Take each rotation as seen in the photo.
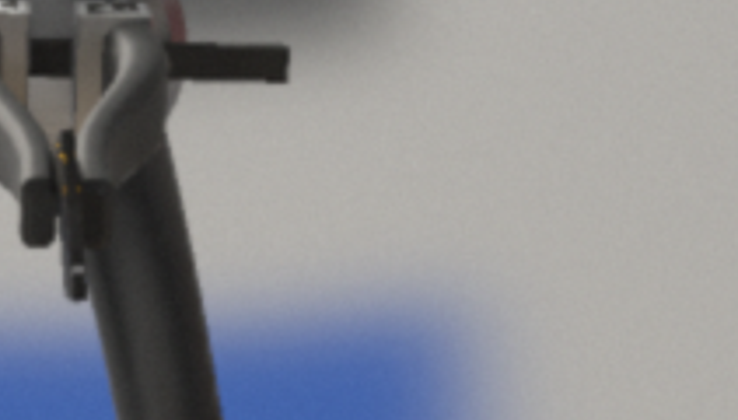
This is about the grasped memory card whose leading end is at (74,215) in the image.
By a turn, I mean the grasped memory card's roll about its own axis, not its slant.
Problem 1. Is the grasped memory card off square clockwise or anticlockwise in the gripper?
Anticlockwise

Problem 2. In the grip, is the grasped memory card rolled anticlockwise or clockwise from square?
Anticlockwise
